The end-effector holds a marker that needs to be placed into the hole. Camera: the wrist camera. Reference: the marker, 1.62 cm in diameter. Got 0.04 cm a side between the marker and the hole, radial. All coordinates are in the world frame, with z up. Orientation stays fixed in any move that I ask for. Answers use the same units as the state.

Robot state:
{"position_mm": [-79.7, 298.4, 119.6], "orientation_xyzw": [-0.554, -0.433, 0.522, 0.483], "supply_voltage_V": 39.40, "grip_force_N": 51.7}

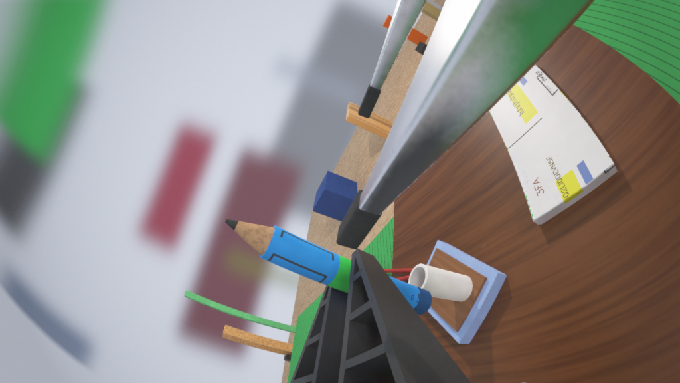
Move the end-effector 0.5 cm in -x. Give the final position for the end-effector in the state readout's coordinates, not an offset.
[-84.7, 298.4, 119.6]
